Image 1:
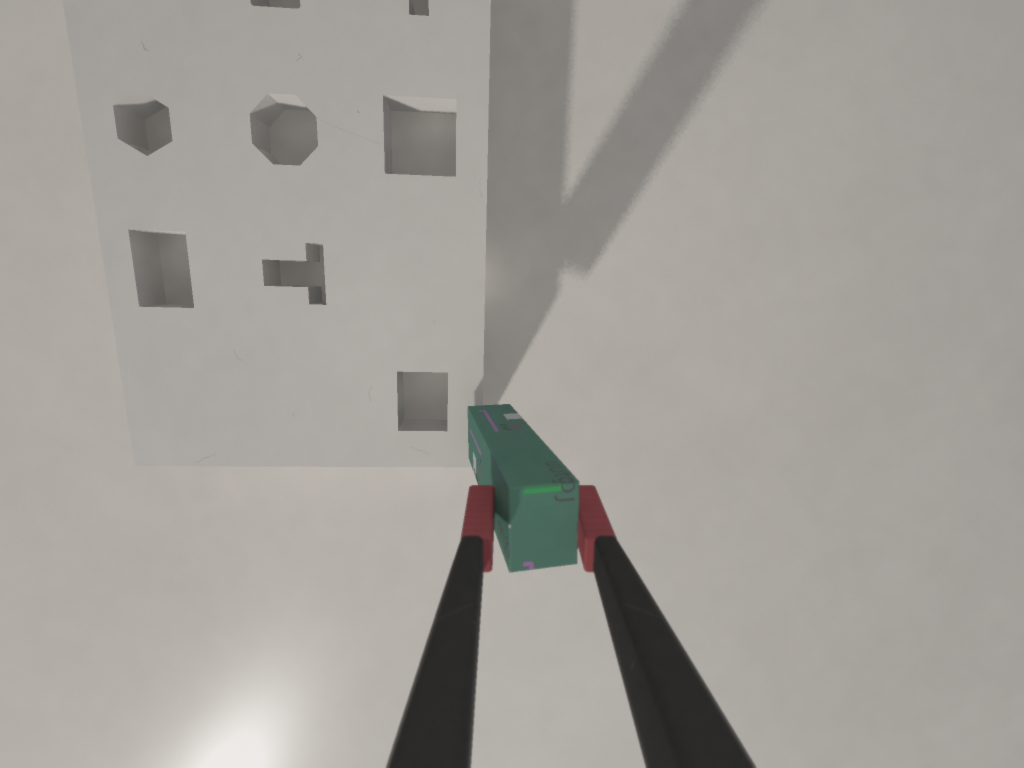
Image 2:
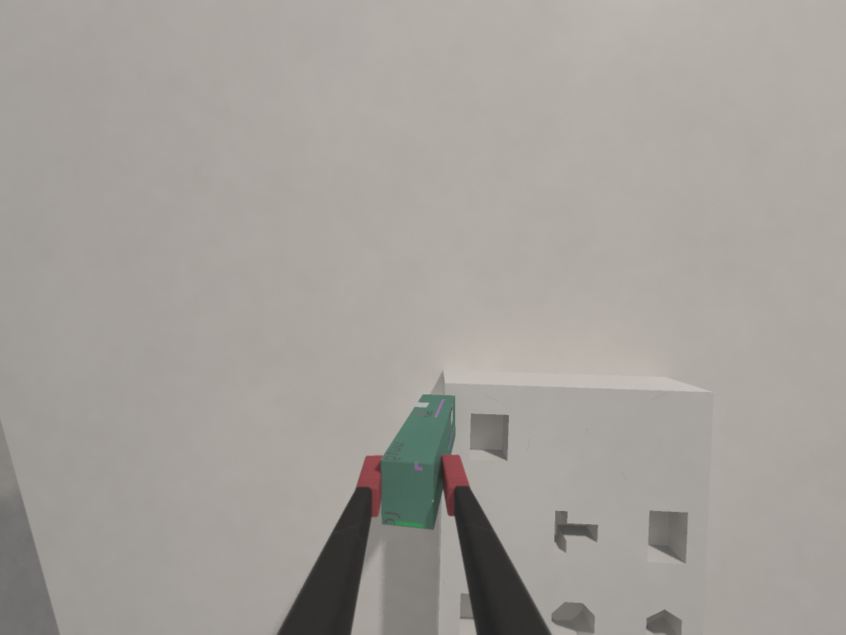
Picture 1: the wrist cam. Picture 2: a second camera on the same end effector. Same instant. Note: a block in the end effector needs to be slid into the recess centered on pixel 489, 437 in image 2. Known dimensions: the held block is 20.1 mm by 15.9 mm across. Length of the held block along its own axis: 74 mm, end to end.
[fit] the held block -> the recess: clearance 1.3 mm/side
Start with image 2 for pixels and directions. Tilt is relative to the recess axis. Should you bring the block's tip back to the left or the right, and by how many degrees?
The left, 8°
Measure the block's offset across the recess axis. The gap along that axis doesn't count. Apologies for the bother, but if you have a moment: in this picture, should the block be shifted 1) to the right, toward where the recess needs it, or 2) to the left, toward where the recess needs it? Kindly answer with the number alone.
1
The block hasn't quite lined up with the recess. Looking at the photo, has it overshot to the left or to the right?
It has overshot to the left.
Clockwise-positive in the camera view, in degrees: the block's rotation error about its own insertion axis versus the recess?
-2°
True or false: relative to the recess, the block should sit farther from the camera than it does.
True
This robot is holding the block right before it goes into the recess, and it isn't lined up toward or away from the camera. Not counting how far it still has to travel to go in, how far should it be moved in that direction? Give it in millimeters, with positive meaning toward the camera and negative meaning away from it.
-16.6 mm
